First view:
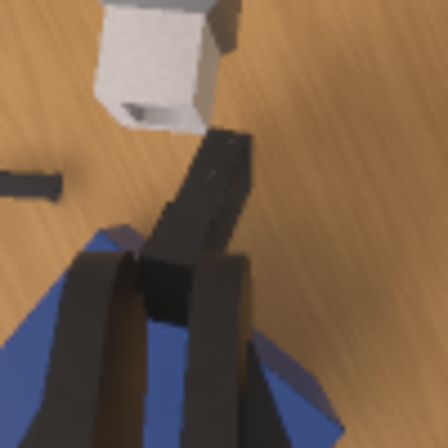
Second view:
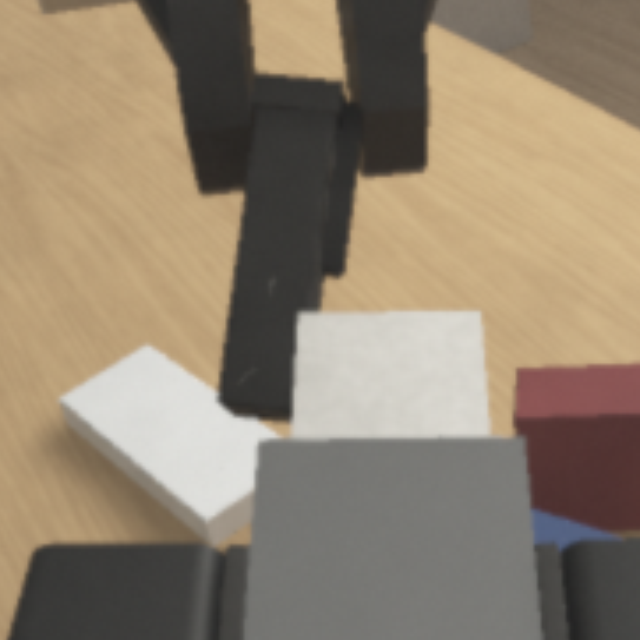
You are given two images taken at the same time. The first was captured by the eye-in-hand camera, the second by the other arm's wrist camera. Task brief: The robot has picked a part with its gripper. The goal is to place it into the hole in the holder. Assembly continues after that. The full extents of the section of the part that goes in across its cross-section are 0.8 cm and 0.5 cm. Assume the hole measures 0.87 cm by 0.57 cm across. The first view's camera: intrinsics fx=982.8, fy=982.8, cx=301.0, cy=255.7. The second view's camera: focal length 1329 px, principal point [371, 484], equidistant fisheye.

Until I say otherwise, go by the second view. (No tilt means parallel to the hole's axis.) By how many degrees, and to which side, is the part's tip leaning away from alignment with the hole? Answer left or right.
5.1 degrees, left
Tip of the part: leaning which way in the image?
Left
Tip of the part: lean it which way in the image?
Right
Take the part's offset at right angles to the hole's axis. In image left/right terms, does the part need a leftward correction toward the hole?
No
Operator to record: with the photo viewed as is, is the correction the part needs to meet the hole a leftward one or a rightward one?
Rightward
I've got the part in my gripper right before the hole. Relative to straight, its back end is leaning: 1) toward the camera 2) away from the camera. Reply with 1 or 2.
1
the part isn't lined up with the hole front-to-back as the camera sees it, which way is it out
back, away from the camera
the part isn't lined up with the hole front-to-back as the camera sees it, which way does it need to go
forward, toward the camera
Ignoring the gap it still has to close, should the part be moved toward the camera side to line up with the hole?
Yes
